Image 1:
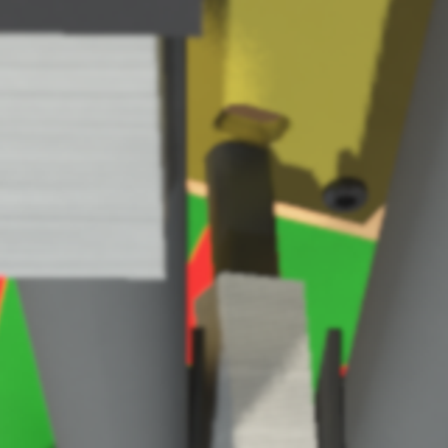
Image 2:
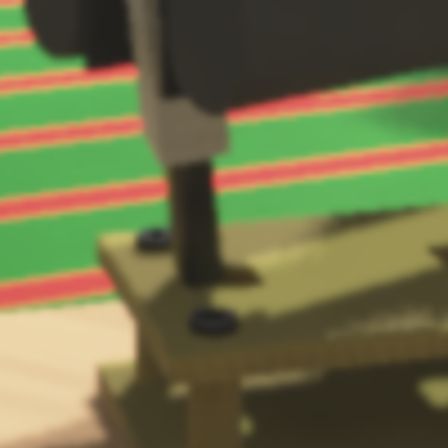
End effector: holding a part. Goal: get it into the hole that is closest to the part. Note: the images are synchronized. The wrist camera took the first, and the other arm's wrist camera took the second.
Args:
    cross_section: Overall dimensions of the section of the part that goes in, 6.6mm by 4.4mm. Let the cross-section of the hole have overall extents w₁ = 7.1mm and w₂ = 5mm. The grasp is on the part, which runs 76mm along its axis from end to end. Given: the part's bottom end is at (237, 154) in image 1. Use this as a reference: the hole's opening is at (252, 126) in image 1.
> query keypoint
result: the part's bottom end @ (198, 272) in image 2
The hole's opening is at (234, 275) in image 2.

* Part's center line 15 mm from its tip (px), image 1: (247, 297)
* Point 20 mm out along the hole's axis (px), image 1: (252, 307)
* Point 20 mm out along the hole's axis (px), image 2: (233, 82)
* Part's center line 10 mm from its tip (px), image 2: (189, 182)
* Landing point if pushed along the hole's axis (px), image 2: (198, 279)
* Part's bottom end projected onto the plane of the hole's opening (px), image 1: (237, 148)

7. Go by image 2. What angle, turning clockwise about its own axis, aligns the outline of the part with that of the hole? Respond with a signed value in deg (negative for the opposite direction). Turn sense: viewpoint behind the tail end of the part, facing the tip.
-0.8

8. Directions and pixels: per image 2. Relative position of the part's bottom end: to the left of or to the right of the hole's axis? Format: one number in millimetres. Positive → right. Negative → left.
-4

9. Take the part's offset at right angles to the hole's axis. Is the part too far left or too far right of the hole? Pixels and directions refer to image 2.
left

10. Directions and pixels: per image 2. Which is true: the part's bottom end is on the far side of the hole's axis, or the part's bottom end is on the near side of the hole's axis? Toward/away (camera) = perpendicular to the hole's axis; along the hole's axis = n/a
Near side

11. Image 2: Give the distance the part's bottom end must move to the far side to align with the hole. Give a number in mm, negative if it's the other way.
+1

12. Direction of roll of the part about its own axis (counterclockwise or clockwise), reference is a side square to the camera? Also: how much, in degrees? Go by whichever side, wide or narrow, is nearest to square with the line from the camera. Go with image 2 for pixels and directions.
Can't tell exactly from this view: probably between 14.0 deg clockwise and 18.0 deg counterclockwise. I'd look again from closer, or from another side.

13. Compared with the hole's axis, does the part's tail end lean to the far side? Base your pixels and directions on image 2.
No

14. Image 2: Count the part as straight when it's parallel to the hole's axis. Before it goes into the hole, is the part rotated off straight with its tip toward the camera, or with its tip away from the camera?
It's rotated with its tip away from the camera.

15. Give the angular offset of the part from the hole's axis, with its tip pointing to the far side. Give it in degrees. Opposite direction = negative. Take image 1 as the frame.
-9.5

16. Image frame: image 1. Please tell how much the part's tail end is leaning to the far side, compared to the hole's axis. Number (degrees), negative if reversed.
+9.5
